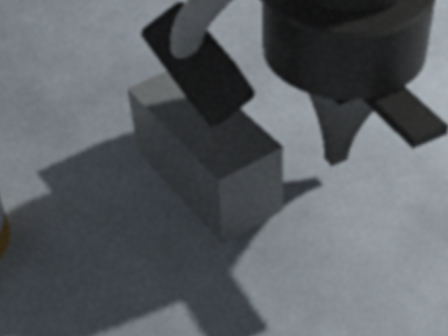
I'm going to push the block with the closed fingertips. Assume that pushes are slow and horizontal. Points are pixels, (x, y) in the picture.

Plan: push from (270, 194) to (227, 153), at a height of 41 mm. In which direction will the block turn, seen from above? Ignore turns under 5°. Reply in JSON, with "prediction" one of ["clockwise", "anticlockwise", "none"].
{"prediction": "none"}
